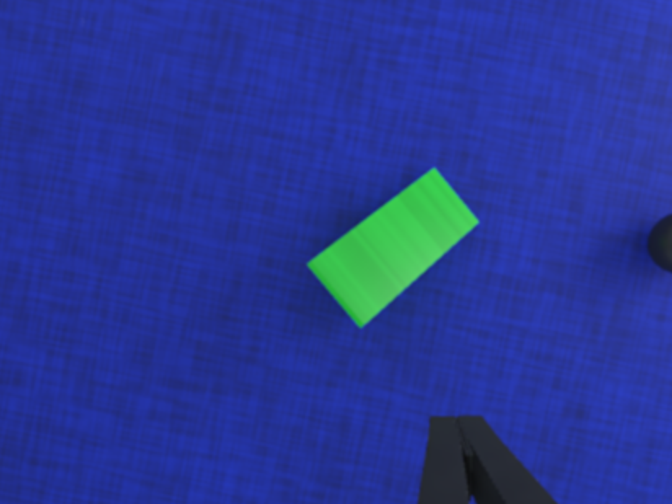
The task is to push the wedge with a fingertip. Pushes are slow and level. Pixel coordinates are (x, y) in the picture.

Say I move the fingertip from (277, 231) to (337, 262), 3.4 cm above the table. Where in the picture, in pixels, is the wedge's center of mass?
(382, 256)

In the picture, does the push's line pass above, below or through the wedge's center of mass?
Below it

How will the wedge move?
It slides, and turns counterclockwise by about 20° (seen from above).
